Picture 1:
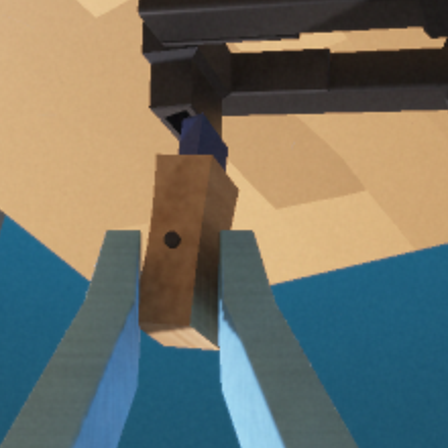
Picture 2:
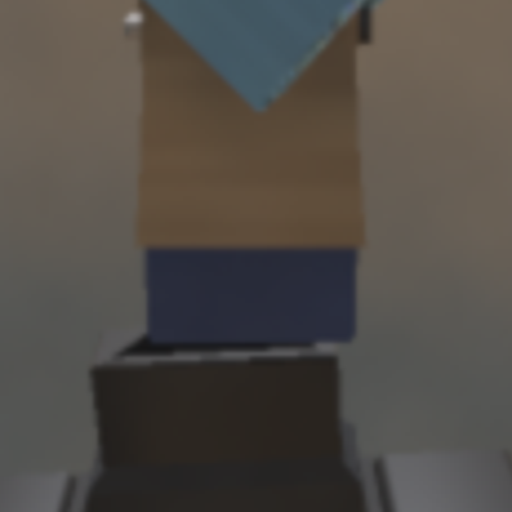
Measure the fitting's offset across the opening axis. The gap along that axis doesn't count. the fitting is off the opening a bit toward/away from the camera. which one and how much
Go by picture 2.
toward, 5.0 mm

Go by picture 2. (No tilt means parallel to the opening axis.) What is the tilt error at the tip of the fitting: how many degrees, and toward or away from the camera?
6° toward the camera

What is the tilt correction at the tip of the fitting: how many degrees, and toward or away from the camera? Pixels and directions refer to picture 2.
6° away from the camera

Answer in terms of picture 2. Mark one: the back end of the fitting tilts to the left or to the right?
right

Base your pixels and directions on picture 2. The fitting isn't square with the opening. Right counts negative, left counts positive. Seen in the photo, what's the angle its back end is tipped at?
-3°

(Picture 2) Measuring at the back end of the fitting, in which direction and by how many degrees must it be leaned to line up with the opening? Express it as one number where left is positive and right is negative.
+3°

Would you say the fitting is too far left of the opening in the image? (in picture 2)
No

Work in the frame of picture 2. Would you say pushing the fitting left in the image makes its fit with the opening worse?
No

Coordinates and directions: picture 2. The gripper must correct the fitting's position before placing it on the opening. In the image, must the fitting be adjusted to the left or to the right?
To the left
